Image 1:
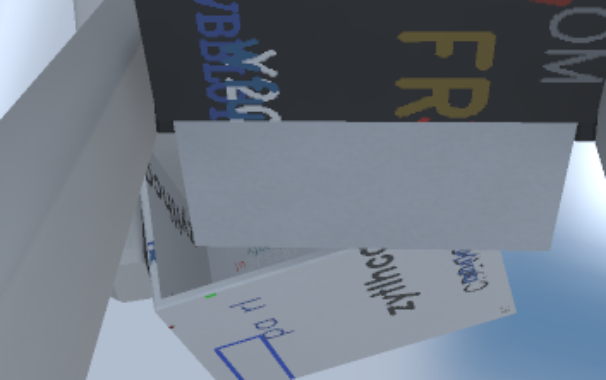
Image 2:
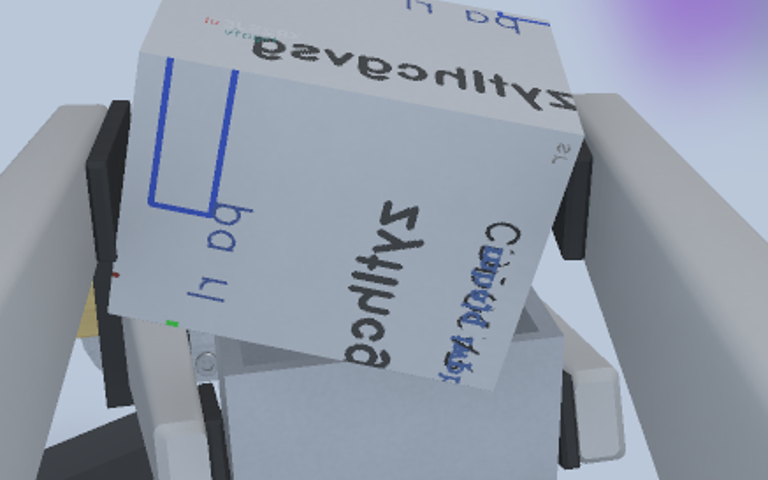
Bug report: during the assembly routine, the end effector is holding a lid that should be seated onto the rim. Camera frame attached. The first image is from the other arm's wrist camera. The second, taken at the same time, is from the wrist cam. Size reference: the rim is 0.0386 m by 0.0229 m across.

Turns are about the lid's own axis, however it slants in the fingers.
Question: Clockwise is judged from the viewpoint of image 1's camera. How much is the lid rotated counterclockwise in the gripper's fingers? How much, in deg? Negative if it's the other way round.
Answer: +3.0
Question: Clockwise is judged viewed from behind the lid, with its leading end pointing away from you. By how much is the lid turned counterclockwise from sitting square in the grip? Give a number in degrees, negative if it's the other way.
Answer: -3.0
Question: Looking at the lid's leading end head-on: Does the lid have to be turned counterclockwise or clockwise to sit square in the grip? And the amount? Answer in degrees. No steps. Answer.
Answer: 3.0° clockwise
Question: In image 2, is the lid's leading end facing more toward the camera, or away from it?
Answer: Away
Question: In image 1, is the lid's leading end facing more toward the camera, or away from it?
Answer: Toward
